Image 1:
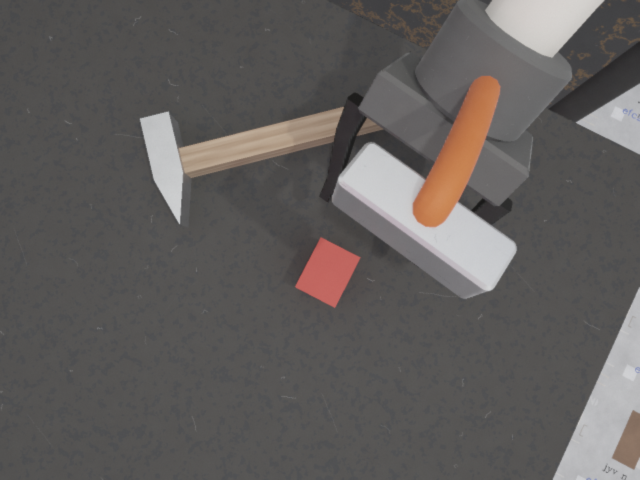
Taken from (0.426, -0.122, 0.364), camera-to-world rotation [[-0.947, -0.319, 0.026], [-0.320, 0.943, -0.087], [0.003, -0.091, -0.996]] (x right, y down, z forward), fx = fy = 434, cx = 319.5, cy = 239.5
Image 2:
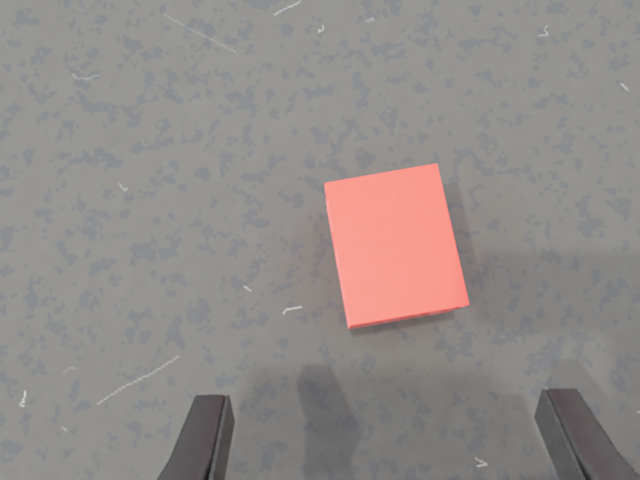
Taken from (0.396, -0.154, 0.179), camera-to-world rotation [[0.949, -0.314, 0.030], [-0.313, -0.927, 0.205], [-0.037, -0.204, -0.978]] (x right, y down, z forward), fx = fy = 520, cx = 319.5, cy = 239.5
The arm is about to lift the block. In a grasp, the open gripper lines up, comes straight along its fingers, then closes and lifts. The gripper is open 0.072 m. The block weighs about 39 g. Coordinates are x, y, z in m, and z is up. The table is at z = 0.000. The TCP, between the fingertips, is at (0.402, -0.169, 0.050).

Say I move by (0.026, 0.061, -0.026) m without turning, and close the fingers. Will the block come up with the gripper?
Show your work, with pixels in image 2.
Open fingertips: (273, 179) and (505, 172)
Their height above the table: 0.025 m
Way in: clear.
The fingers overlap it by 0.012 m from their tips.
Width at the pads: 0.034 m
Once gripped, the pads press on it about 5° from head-on.
Weight: about 39 g
Center of mass: (389, 251)
The pads can hold that.
Answer: Yes

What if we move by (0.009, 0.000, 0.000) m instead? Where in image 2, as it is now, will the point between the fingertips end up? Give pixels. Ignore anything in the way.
(420, 393)

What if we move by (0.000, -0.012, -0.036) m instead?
(387, 432)

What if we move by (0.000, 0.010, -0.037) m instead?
(361, 360)

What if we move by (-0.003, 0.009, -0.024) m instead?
(355, 369)

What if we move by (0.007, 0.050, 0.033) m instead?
(343, 156)
